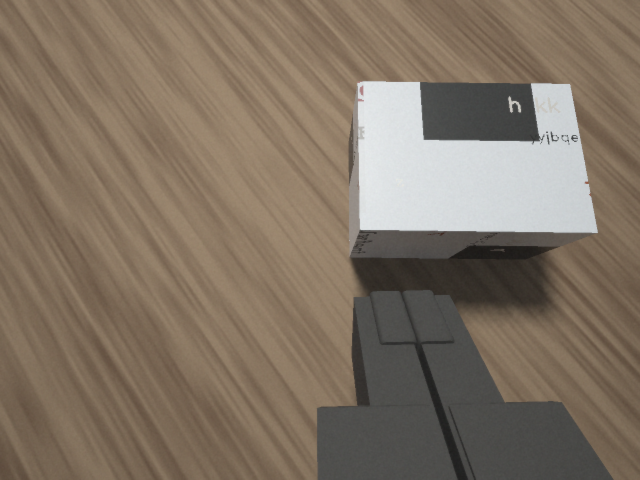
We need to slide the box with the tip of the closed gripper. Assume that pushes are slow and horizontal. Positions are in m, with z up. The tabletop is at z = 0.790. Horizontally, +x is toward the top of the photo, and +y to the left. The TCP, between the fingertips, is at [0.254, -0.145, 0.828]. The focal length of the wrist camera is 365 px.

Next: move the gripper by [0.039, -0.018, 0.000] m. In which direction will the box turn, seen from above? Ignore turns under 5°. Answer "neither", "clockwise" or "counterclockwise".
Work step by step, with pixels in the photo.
The push goes from [397, 324] to [445, 204].
In the photo, it goes mostly up.
The center of mass is at [449, 178]. Projected to the push's height, it's at [465, 159].
The push's line passes through the center of mass.
Pushing up, through the center of mass, slides it with almost no turn.
Answer: neither

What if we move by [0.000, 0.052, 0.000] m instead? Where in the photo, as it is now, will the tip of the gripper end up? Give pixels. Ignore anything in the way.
[230, 324]
